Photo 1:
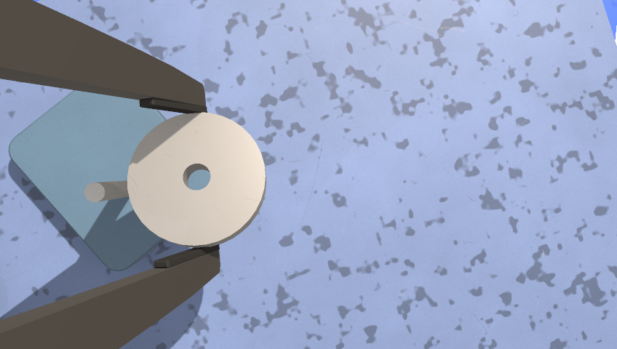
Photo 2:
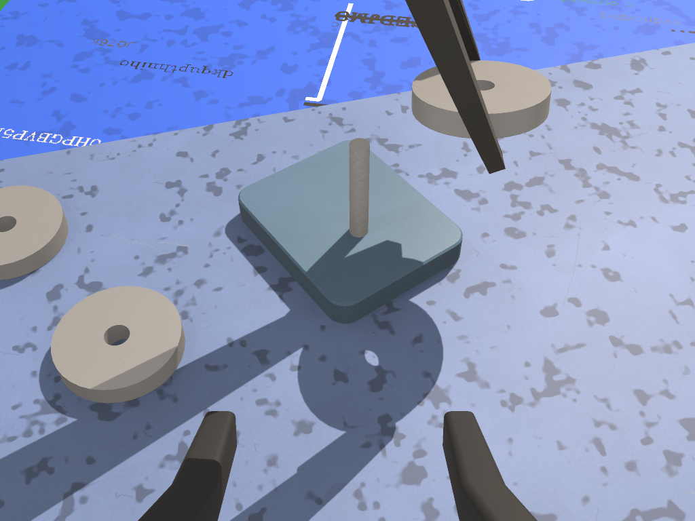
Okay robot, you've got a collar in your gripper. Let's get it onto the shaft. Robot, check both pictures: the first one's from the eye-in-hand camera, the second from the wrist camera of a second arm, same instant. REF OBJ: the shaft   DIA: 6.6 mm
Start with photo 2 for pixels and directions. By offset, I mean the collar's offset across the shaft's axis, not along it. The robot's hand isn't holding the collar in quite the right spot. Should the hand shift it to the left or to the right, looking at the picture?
It should shift it to the left.

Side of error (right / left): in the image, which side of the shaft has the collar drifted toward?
Right

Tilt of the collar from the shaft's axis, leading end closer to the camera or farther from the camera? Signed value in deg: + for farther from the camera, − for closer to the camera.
-13

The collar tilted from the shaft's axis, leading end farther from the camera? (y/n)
no

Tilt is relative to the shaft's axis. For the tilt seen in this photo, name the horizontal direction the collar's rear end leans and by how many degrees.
Left, 4°

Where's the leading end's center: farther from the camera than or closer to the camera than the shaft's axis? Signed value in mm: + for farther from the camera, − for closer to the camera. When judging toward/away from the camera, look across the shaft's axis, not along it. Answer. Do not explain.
+4.9

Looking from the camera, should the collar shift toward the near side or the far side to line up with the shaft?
Near side
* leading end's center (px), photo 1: (201, 182)
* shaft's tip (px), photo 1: (94, 192)
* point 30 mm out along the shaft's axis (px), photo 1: (59, 196)
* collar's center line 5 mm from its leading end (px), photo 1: (198, 178)
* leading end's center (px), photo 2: (479, 109)
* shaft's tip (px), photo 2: (359, 144)
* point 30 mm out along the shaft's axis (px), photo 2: (360, 63)
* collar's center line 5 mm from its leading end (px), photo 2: (480, 94)
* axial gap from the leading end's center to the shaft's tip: 12.9 mm
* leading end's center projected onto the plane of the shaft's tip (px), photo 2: (474, 142)
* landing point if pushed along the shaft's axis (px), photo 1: (205, 181)
